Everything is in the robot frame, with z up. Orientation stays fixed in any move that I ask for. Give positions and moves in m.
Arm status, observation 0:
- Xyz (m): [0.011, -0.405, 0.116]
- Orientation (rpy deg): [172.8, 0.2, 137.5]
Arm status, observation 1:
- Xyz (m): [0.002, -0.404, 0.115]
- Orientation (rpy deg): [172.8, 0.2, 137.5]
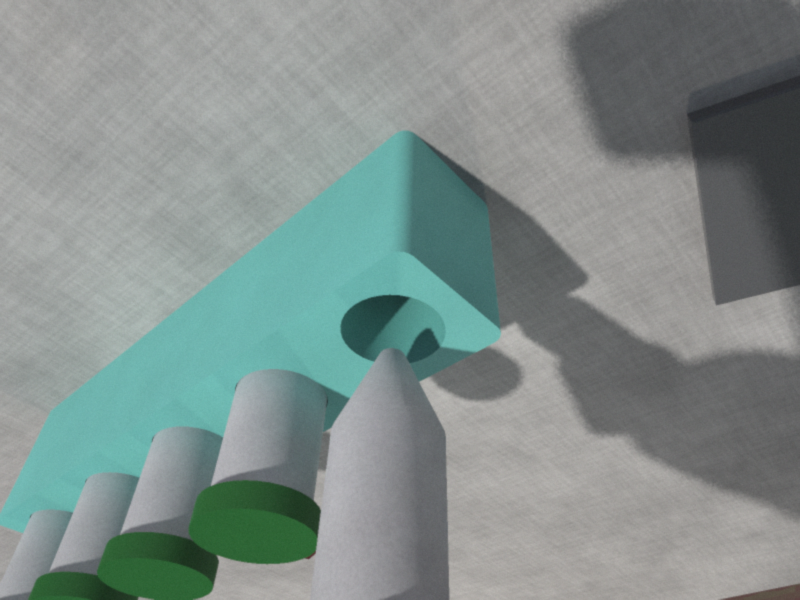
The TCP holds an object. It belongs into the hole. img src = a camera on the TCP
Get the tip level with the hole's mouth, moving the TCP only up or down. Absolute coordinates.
[0.002, -0.404, 0.111]
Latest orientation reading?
[172.8, 0.2, 137.5]
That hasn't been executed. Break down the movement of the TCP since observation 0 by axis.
[-0.009, 0.001, -0.001]
